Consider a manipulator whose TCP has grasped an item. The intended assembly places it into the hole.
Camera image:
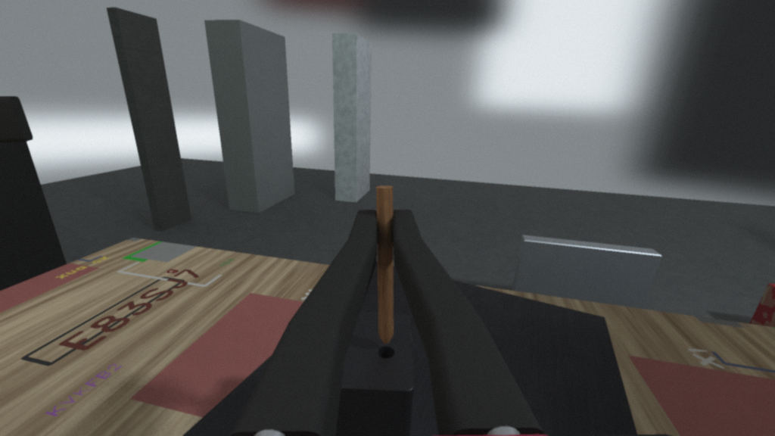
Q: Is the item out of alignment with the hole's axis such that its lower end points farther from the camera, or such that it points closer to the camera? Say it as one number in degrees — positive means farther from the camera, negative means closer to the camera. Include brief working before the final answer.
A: Lower end at (386, 342)
50 mm back along its center line: (385, 237)
If it were straight, that would be at (390, 241)
The difference has a component of 4.4 px farther from the camera
At about 0.96 px/mm, that's 4.4 / 0.96 = 4.6 mm
Its top leans asin(4.6 / 50) = 5° that way, so its lower end points closer to the camera
So: -5

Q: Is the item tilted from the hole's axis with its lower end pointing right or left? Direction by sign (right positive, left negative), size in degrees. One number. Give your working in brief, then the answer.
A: Lower end at (386, 342)
50 mm back along its center line: (385, 237)
If it were straight, that would be at (390, 241)
The difference has a component of 5.3 px left
At about 2.43 px/mm, that's 5.3 / 2.43 = 2.2 mm
Its top leans asin(2.2 / 50) = 3° that way, so its lower end points right
So: 3

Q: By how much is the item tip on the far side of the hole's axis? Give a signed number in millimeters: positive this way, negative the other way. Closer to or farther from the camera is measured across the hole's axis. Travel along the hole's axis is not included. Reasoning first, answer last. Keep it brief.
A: Lower end at (386, 342), hole at (386, 352)
Gap along the axis ≈ 3.2 mm
Pushed straight in, it lands at (385, 347)
Its miss has a component of 4.4 px farther from the camera
Scale that way ≈ 1.57 px/mm
Offset = 4.4 / 1.57 = 2.8 mm
So: 2.8
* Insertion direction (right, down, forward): [-0.03, 0.94, 0.33]
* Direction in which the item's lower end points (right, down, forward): [0.01, 0.97, 0.25]
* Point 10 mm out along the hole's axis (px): (387, 334)
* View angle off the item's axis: 55 deg
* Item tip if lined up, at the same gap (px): (386, 346)
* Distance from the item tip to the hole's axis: 2.8 mm
